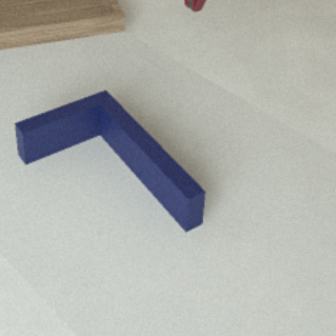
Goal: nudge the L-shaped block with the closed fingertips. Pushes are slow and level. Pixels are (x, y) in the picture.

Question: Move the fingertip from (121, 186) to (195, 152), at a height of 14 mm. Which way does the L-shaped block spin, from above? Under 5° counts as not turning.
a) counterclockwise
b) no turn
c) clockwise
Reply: a
